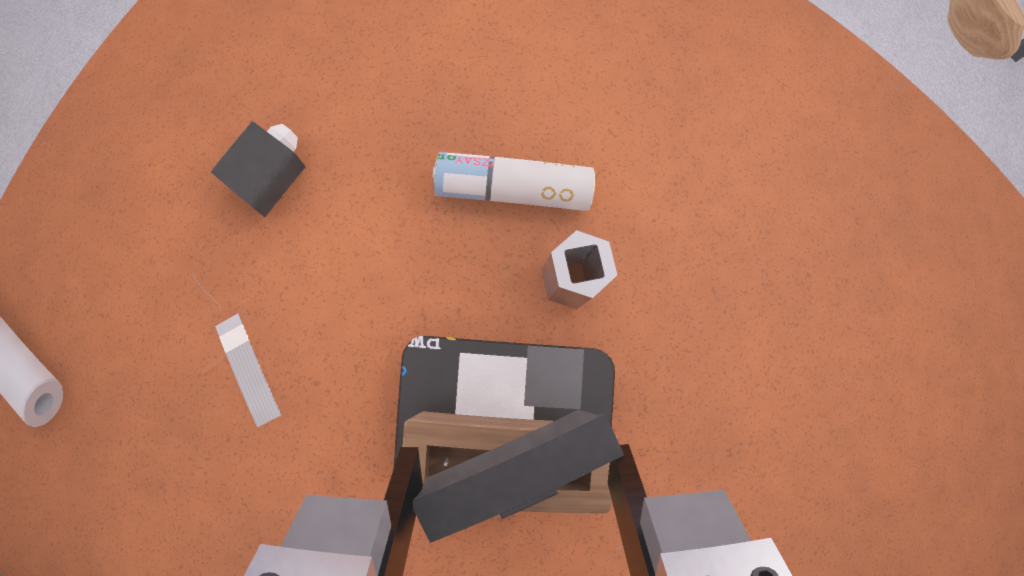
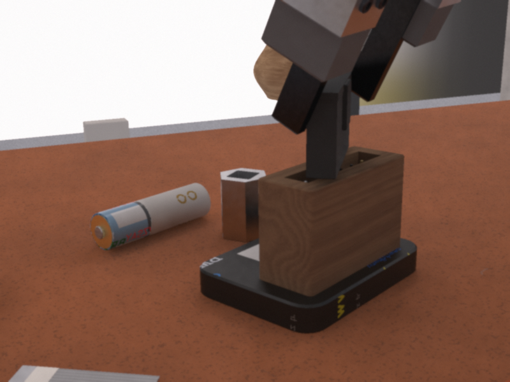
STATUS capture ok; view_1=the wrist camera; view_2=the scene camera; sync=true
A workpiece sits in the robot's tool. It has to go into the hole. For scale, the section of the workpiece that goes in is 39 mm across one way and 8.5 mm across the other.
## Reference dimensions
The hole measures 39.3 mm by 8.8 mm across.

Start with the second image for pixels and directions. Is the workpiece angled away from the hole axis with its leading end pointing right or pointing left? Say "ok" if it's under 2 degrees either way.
ok
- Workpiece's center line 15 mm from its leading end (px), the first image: (514, 471)
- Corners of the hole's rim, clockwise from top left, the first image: (426, 445), (592, 455), (590, 490), (424, 481)
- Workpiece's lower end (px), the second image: (329, 161)
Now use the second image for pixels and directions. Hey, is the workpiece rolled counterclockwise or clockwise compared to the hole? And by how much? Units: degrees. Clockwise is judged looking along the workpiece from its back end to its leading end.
Counterclockwise, 28.5 degrees
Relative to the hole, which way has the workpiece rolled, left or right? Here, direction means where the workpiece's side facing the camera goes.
Right
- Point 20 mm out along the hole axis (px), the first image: (514, 486)
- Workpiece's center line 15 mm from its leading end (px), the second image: (329, 113)
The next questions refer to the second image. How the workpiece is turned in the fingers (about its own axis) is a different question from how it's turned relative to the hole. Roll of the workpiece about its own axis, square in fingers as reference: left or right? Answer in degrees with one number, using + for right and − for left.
23.8
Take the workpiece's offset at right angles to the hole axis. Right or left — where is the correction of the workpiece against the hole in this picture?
Right
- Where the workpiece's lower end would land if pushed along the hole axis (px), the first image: (510, 460)
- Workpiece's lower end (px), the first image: (510, 460)
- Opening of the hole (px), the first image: (509, 469)
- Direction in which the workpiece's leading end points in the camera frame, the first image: [-0.06, 0.17, 0.98]
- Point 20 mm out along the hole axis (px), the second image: (336, 101)
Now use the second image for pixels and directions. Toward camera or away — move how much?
1.4 mm toward the camera.
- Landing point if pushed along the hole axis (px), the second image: (329, 164)
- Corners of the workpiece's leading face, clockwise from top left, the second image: (323, 146), (348, 147), (335, 179), (305, 178)
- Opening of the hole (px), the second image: (335, 165)
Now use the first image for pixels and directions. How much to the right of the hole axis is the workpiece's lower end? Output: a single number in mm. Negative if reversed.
0.2
